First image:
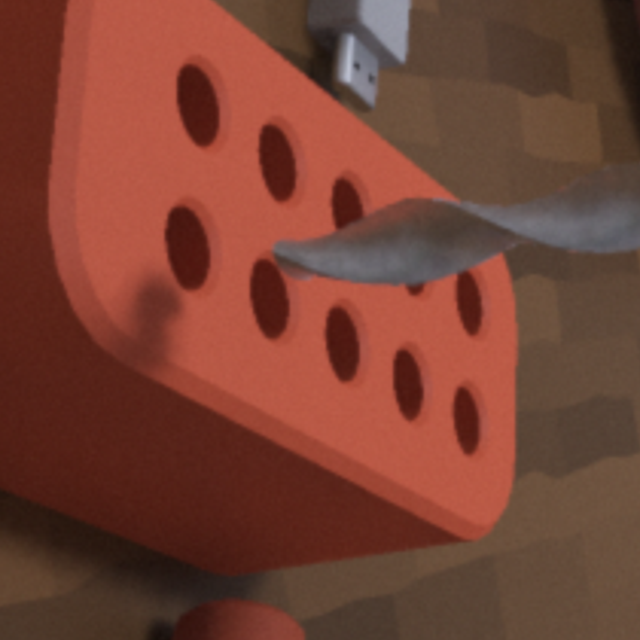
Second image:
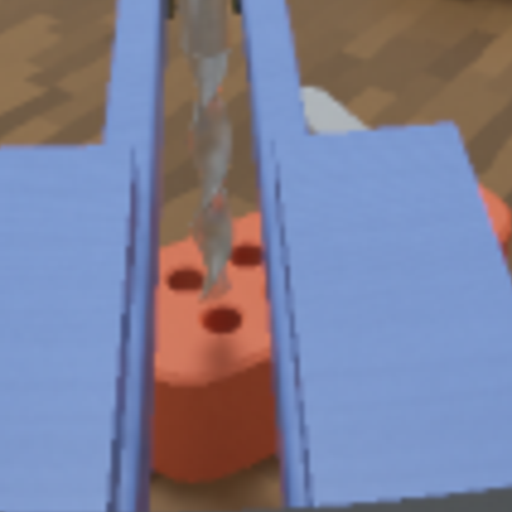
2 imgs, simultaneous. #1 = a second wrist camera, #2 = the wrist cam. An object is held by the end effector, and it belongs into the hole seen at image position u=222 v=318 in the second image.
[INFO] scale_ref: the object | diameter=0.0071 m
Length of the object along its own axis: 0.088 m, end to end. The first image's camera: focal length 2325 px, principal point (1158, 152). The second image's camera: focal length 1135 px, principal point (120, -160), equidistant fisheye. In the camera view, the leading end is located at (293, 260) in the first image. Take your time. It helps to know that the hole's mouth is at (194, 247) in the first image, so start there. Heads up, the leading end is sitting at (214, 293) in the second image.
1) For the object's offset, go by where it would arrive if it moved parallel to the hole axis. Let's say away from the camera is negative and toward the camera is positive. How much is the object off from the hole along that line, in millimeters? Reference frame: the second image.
+5.5 mm
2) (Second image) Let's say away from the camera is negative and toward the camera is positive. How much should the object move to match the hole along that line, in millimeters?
-5.5 mm
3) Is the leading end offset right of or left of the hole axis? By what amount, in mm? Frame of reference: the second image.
left, 1.1 mm
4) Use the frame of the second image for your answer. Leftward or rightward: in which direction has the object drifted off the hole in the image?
Leftward
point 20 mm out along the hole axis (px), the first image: (417, 210)
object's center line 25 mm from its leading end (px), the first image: (586, 213)
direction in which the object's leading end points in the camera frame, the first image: [-0.98, 0.16, 0.10]
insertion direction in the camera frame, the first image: [-0.98, 0.16, 0.12]
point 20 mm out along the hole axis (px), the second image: (218, 233)
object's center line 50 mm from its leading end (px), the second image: (205, 38)
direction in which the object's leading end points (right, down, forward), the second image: [0.07, 0.95, 0.31]
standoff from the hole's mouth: 11.2 mm
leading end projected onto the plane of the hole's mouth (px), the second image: (216, 339)
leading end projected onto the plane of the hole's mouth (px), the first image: (166, 280)
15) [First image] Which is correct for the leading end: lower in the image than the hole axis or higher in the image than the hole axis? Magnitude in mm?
lower, 2.4 mm
